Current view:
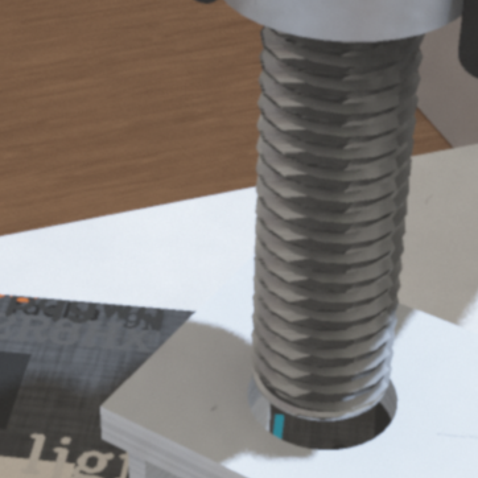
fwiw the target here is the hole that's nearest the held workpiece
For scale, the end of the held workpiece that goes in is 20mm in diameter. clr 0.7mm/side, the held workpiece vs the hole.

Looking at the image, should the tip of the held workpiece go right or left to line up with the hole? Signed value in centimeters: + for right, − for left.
0.05

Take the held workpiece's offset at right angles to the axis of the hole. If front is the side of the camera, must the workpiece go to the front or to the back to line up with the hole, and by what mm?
To the front, 0.8 mm.

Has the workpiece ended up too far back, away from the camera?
Yes

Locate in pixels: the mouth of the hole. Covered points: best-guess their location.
(322, 395)

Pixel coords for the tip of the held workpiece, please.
(320, 375)

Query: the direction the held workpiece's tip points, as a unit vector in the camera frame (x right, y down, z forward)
[0.00, 0.84, 0.54]

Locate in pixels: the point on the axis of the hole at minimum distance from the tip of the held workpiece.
(323, 379)

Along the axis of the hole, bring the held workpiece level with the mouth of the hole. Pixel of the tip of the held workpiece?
(319, 391)

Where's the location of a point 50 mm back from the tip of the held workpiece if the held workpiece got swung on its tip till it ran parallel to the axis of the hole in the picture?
(339, 70)
